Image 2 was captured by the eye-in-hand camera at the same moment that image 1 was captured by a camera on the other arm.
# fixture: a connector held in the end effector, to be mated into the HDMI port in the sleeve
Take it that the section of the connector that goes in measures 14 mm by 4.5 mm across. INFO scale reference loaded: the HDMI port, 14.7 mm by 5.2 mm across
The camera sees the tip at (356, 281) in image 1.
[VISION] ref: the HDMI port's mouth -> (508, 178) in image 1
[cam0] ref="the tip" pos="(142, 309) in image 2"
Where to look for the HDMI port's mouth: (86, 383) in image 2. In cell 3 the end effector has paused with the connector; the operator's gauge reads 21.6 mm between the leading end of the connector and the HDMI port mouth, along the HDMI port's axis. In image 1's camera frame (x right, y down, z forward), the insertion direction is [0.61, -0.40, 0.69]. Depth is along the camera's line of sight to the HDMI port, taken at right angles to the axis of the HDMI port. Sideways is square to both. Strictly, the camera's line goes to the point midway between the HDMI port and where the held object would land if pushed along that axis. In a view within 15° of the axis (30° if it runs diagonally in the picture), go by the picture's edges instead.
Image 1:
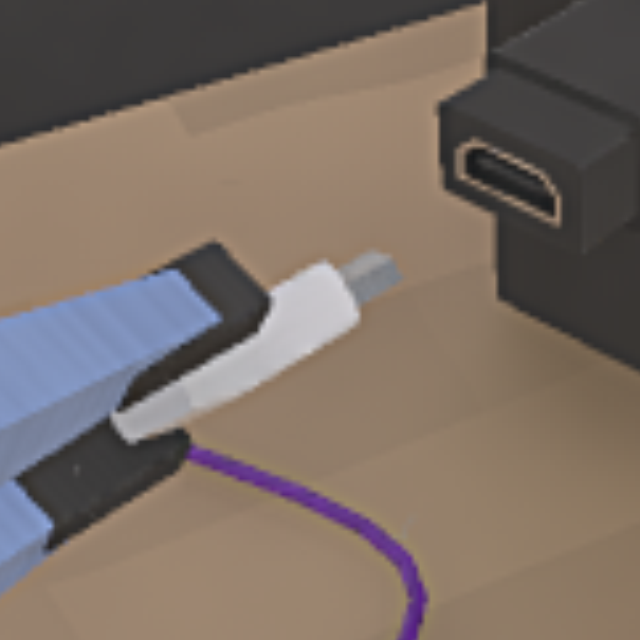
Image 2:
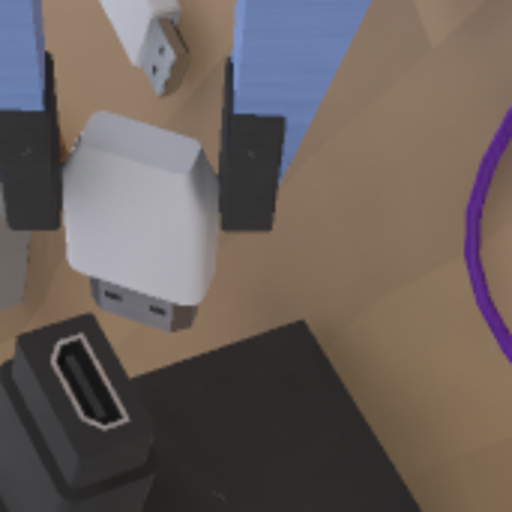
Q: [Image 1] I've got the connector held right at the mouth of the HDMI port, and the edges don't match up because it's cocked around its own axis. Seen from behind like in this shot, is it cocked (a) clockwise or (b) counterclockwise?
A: b
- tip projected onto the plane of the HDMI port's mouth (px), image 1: (489, 195)
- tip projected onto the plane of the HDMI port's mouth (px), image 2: (118, 392)
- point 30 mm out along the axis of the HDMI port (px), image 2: (114, 261)
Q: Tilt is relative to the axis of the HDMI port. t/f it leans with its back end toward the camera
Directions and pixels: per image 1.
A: true
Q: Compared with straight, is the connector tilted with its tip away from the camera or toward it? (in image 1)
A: It's tilted with its tip away from the camera.
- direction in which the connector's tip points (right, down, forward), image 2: [-0.09, 0.47, 0.88]
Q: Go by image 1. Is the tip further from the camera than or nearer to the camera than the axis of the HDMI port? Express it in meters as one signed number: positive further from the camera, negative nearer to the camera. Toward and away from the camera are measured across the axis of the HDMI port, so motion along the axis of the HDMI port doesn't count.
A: 0.0049
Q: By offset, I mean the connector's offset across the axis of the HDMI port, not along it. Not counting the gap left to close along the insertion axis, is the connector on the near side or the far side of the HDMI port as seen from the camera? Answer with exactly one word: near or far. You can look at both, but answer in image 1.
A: far
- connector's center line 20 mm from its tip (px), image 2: (141, 210)
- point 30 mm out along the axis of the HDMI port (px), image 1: (318, 300)
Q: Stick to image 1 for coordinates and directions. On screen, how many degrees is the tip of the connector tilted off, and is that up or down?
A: 2.0°, down
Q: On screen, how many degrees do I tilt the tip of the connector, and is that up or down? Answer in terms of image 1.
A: 2.0°, up
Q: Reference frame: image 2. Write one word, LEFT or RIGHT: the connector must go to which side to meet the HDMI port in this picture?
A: LEFT
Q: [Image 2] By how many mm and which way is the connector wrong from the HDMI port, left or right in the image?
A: 4.9 mm right
